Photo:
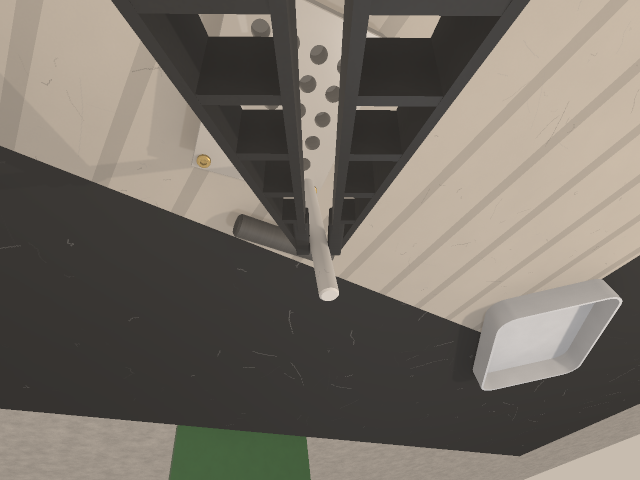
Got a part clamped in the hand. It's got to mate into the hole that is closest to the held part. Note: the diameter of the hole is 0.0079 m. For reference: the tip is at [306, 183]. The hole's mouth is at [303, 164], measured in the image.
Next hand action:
It's lined up and straight, so push it straight in.
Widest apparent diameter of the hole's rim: 15 px
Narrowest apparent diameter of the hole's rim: 13 px
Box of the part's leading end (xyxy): [300, 178, 312, 188]
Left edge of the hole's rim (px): [296, 166]
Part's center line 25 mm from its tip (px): [313, 215]
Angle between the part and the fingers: 69°
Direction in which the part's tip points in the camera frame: [-0.14, -0.66, 0.73]
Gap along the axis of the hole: 0.0187 m
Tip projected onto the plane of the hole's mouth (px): [302, 164]
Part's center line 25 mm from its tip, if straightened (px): [312, 215]
